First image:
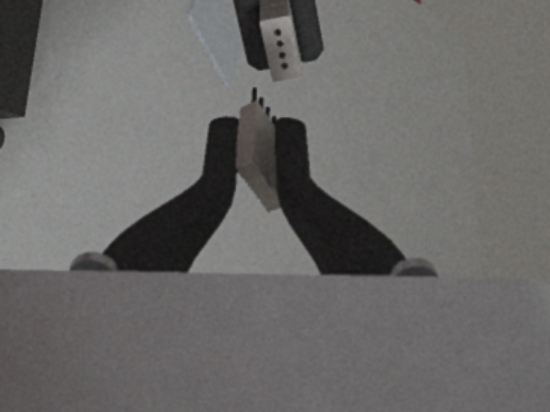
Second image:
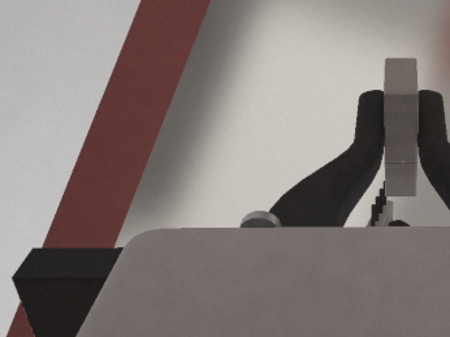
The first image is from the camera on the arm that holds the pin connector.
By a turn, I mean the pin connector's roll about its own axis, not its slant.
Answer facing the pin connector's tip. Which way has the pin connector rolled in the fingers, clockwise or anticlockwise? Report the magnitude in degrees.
Clockwise, 31°
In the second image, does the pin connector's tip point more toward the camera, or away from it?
Toward
